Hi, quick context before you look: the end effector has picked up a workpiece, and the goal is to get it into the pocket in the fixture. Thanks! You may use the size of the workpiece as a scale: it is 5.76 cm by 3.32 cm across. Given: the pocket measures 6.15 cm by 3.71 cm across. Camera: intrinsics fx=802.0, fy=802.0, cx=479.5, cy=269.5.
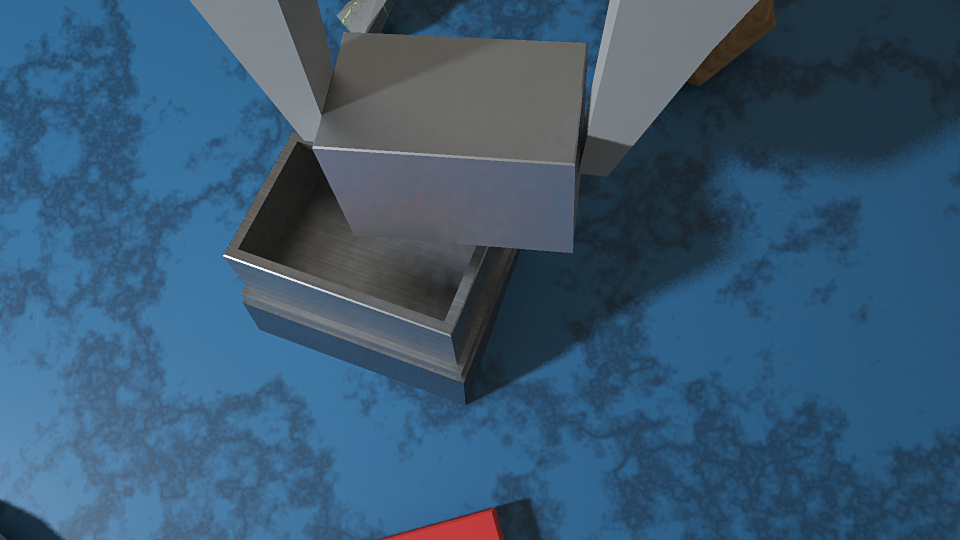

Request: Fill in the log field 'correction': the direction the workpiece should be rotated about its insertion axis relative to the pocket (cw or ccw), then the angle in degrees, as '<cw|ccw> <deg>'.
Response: cw 13

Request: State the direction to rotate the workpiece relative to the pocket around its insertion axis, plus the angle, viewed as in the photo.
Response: clockwise, 13°

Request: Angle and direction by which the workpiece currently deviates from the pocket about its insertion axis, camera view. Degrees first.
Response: 13° counterclockwise

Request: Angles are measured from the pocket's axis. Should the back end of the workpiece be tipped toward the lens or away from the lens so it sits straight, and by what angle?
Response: Toward the lens, 3°

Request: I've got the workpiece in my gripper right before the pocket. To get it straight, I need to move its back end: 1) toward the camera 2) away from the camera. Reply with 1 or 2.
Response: 1

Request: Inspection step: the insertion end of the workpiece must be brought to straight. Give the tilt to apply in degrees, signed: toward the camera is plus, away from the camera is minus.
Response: -3°

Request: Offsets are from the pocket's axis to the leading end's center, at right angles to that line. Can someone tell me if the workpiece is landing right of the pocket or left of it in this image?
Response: It's landing right of it.

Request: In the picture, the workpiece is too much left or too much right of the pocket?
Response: Too much right

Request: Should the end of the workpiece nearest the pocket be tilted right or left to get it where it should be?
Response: left
